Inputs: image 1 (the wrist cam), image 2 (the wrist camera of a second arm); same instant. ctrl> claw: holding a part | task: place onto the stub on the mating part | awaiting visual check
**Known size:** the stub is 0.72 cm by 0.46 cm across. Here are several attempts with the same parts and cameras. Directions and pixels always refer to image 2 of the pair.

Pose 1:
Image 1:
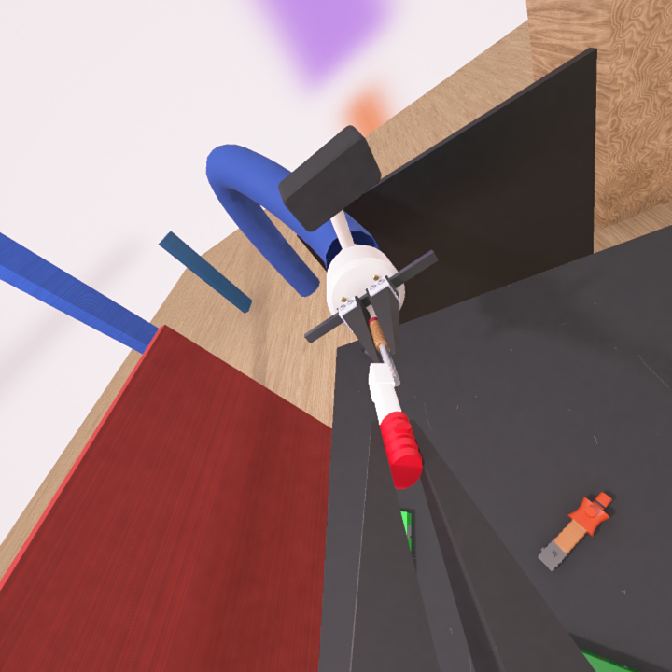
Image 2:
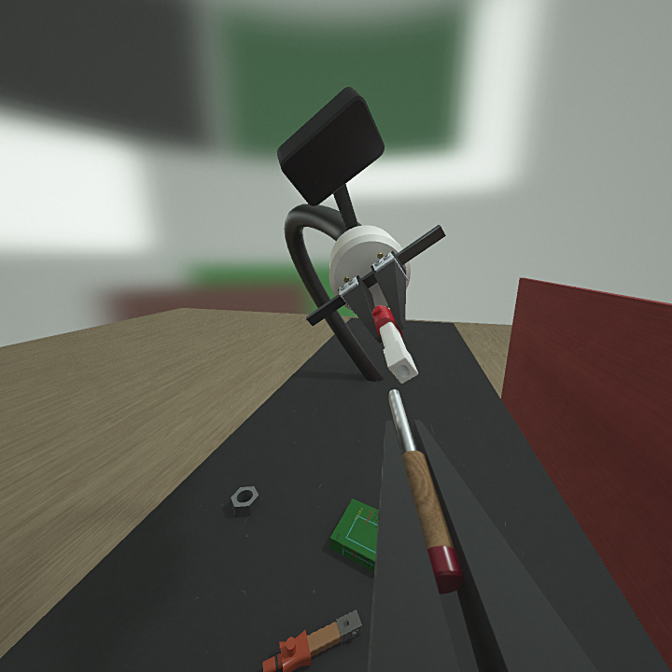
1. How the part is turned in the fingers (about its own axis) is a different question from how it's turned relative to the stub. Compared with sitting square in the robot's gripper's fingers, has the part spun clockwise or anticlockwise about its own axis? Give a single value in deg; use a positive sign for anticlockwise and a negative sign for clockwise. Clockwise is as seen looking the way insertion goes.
-1
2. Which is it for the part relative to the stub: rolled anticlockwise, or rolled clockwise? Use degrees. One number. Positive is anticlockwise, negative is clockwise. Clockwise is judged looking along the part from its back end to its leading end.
-38
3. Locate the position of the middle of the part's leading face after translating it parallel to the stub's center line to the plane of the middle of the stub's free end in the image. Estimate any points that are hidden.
(404, 374)
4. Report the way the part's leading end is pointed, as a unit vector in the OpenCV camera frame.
[0.01, 0.47, -0.88]

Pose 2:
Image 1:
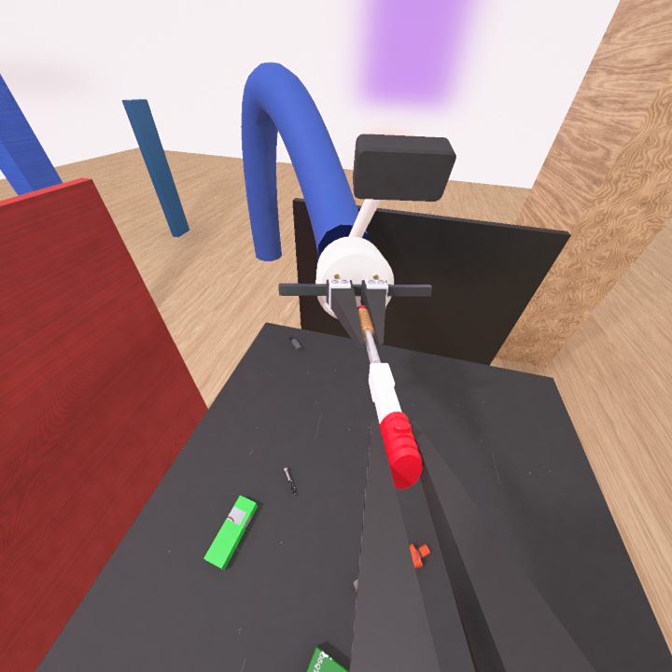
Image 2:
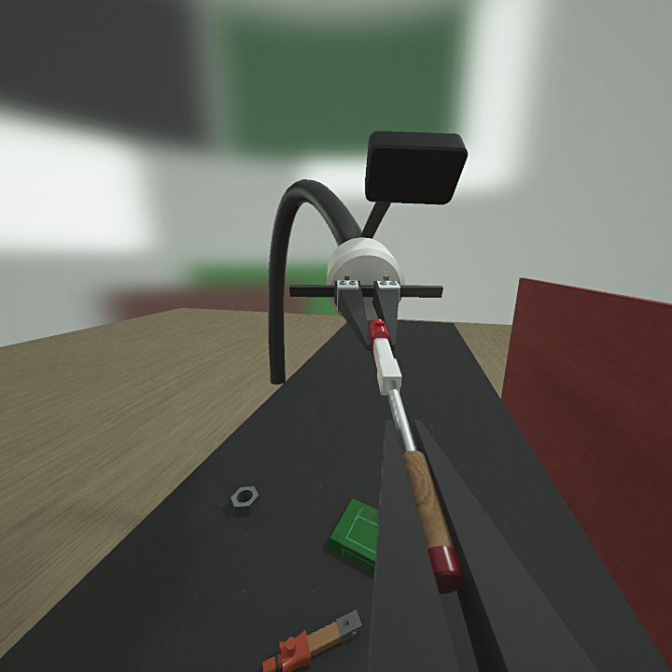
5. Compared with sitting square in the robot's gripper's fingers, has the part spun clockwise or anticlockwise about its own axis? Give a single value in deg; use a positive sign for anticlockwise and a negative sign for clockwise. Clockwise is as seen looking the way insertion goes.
0
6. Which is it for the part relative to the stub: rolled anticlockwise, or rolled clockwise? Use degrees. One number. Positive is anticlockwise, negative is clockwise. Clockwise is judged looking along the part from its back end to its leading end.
0
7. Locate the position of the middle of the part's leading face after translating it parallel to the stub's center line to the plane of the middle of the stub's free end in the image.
(393, 395)
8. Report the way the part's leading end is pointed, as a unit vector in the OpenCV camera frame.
[0.01, 0.47, -0.88]
